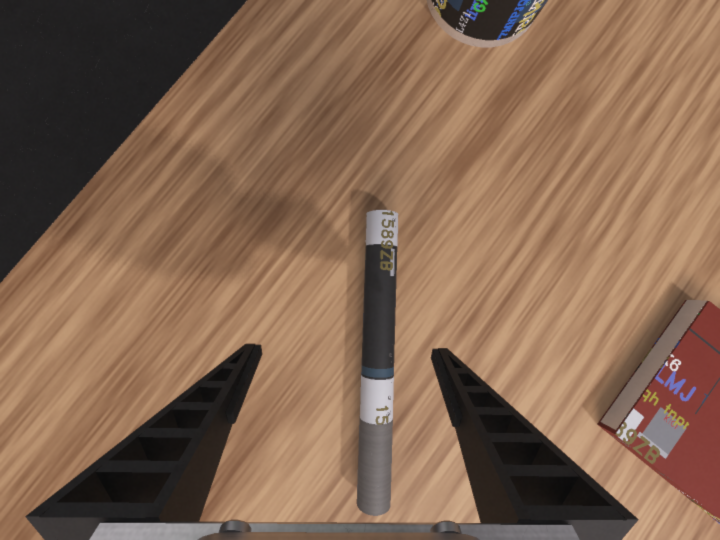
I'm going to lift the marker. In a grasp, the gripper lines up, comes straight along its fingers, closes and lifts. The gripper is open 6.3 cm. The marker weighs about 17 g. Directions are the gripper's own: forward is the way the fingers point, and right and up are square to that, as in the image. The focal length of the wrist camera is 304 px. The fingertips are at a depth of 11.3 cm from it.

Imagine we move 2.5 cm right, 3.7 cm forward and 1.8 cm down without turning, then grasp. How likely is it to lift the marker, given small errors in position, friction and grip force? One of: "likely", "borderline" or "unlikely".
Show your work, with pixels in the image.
Open fingertips: (334, 328) and (457, 331)
Their height above the table: 0.3 cm
Way in: clear.
The fingers overlap it by 1.7 cm from their tips.
Width at the pads: 1.5 cm
Once gripped, the pads press on it about 5° from head-on.
Weight: about 17 g
Center of mass: (378, 355)
The pads can hold that.
Answer: likely
